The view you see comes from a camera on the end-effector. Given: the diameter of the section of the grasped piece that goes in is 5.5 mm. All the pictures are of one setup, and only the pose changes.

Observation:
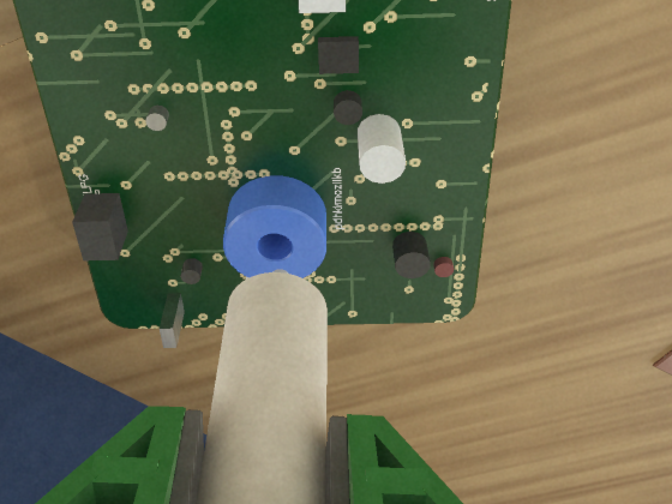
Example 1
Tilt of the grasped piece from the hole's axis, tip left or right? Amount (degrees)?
0.6° right
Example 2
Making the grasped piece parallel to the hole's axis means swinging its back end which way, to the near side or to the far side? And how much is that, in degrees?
0.0°
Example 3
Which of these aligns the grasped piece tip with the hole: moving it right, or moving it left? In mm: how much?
1.2 mm left
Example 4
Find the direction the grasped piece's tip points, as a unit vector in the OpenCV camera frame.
[0.02, -0.56, 0.83]
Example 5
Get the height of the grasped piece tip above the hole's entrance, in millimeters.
6.6

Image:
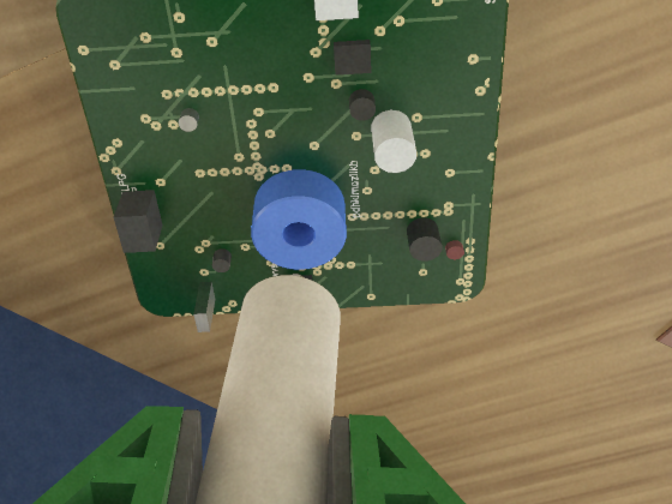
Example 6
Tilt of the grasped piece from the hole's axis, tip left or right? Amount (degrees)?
4.7° right
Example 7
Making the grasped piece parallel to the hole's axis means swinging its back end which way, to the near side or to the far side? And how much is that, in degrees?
1.6° to the far side
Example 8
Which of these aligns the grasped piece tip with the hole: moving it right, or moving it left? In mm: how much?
0.2 mm right
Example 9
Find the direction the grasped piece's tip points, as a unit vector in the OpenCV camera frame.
[0.08, -0.53, 0.84]
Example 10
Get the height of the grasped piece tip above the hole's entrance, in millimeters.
16.1

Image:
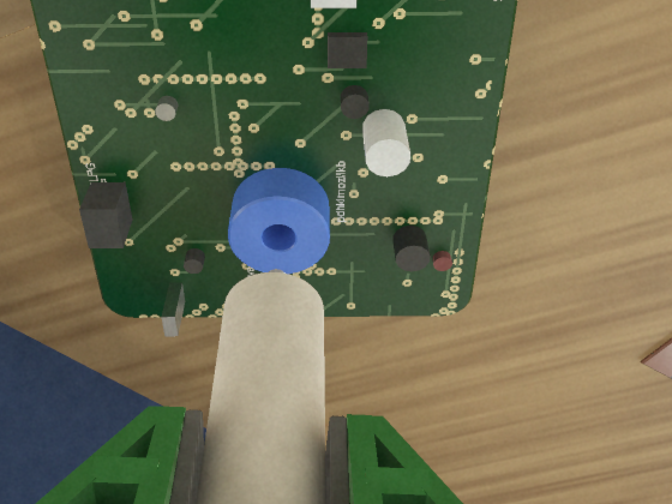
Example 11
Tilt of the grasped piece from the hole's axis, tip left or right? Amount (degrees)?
0.0°
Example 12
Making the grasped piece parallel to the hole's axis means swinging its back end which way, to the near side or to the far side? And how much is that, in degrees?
0.0°
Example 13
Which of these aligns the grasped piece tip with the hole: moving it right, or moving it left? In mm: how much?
0.0 mm
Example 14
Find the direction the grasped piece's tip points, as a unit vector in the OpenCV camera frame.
[0.00, -0.56, 0.83]
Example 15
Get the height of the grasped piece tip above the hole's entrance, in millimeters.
9.0

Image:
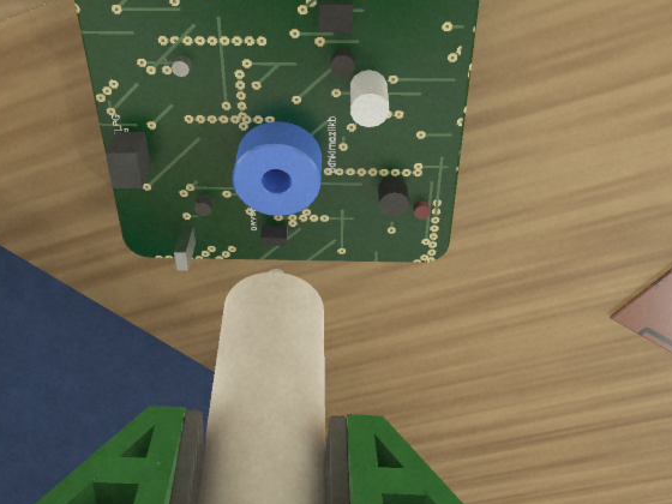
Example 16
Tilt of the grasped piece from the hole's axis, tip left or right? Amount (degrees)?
2.0° left
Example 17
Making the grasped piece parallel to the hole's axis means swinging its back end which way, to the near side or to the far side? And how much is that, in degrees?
0.0°
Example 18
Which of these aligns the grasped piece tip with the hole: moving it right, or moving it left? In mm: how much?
2.1 mm left
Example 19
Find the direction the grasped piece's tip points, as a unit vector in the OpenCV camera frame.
[0.00, -0.56, 0.83]
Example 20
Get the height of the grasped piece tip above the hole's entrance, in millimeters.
29.2

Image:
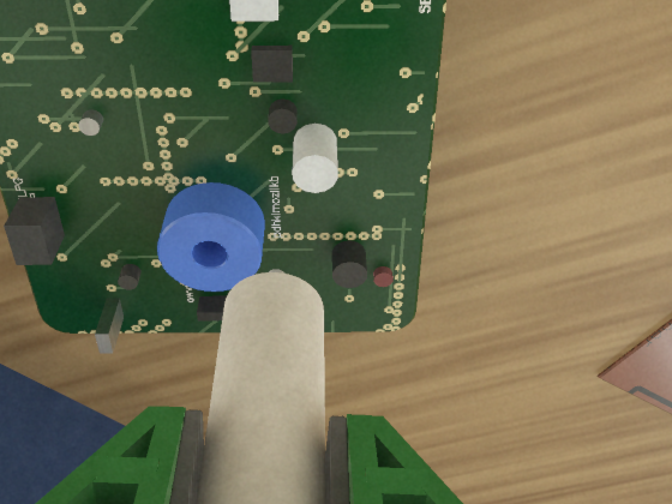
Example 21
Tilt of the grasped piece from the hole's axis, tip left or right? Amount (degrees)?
0.0°
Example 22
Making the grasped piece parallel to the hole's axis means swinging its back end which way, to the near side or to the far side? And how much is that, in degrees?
0.0°
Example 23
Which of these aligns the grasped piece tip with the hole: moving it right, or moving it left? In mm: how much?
11.0 mm left
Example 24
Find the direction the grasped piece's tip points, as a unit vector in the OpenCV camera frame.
[0.00, -0.56, 0.83]
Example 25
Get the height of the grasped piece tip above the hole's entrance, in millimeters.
5.3

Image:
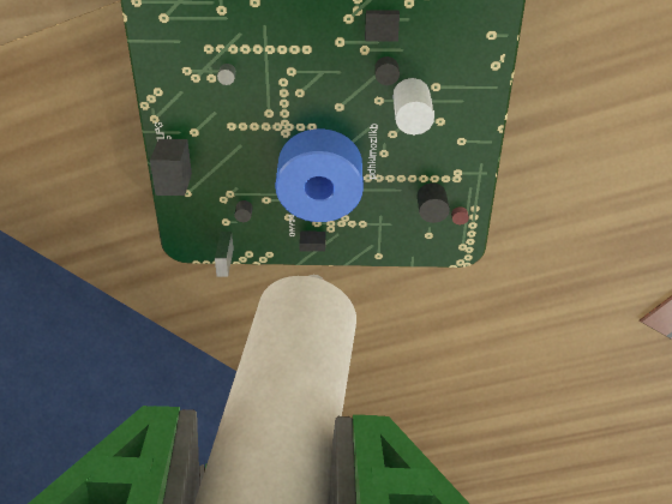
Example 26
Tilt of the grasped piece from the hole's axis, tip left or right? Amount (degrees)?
7.4° right
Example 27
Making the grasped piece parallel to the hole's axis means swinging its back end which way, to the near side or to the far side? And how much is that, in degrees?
0.9° to the far side
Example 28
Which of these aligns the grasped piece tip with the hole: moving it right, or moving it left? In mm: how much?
0.1 mm left
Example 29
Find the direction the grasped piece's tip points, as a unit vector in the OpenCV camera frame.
[0.16, -0.53, 0.83]
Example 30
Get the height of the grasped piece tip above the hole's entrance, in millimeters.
29.9
